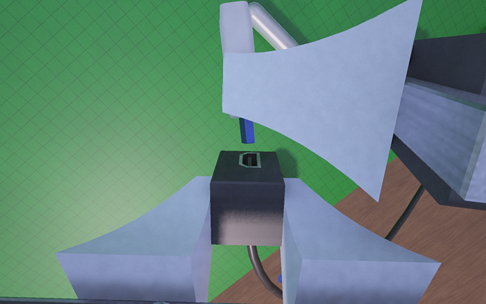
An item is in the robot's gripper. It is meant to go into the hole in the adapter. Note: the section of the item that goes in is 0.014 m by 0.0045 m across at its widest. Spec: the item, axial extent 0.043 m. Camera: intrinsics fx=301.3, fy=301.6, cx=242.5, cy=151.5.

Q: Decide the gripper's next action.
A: Tilt the item's tail end 7° right and 6° closer to the camera, pivoting on its tip. Move the item 0.6 mm right and 1.5 mm farther from the camera. Then slide it straight in.
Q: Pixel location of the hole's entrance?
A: (249, 159)
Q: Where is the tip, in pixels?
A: (248, 140)
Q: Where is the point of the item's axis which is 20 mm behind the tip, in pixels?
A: (242, 82)
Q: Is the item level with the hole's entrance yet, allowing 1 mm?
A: No
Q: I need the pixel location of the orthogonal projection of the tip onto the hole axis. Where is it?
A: (250, 139)
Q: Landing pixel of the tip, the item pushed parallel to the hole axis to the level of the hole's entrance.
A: (247, 160)
